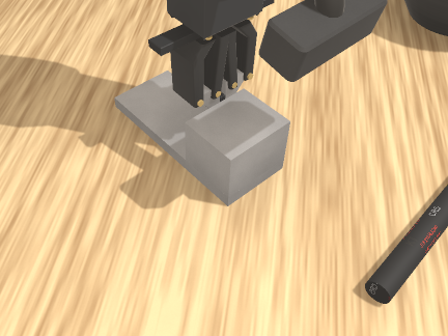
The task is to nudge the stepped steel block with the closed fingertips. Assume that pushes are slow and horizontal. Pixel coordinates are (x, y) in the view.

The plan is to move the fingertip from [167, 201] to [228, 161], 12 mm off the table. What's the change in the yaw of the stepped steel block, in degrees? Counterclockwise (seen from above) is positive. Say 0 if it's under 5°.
26
